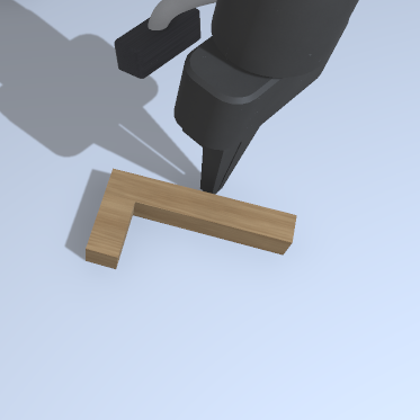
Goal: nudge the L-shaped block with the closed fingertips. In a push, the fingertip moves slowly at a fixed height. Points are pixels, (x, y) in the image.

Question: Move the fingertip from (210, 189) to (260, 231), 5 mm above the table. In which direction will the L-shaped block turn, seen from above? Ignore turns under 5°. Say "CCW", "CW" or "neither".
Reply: CW
